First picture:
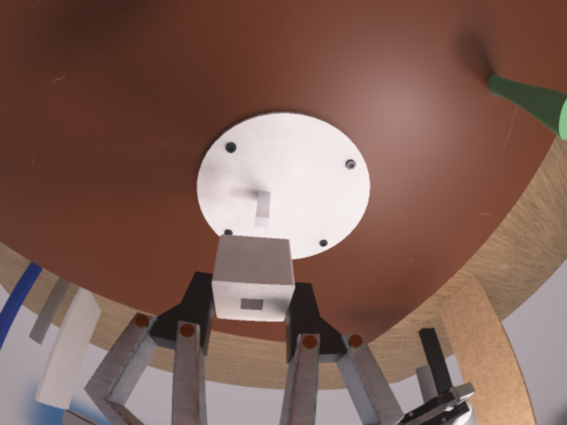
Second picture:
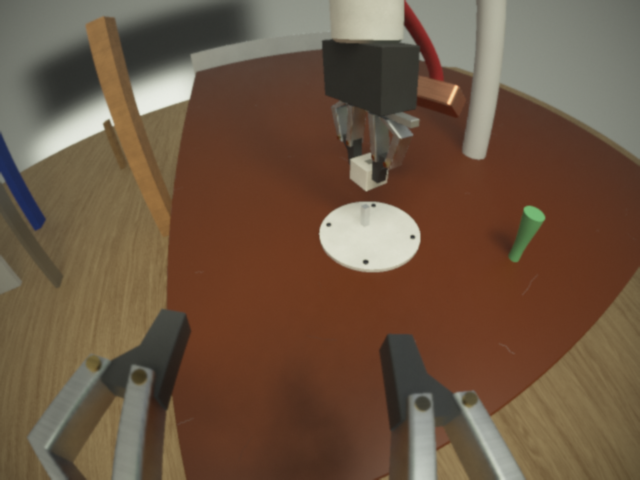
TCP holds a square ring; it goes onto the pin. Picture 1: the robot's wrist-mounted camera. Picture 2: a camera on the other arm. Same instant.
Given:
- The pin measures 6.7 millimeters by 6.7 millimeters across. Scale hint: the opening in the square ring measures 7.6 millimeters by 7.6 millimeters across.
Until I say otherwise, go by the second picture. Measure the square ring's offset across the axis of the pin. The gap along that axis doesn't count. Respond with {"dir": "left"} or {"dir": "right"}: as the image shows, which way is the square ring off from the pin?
{"dir": "right"}
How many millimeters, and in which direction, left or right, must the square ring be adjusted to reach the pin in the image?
1.8 mm, left
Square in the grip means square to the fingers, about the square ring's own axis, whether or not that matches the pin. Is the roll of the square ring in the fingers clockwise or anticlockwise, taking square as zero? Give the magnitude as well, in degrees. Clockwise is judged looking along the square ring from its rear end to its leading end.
0°
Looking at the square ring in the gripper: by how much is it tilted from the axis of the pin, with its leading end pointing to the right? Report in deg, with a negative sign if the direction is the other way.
-2
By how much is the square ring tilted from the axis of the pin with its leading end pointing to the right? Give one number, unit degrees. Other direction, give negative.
-2
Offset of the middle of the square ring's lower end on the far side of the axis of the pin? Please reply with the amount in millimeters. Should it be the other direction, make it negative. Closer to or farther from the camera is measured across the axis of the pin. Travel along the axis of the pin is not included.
4.2
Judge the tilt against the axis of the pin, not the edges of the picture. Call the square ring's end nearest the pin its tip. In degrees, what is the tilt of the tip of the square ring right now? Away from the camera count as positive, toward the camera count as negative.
+2°
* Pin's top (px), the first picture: (261, 222)
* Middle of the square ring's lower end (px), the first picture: (253, 259)
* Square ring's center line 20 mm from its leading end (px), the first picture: (251, 302)
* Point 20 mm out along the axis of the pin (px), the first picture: (258, 252)
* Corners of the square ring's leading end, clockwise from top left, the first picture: (219, 233), (290, 238), (280, 279), (222, 275)
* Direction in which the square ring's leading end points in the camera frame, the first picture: [-0.06, -0.62, 0.79]
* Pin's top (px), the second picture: (365, 206)
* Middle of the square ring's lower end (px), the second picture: (368, 180)
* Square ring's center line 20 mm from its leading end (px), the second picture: (369, 162)
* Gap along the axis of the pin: 27.7 mm
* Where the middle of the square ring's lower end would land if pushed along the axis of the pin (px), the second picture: (367, 204)
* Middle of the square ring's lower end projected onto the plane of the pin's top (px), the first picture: (258, 215)
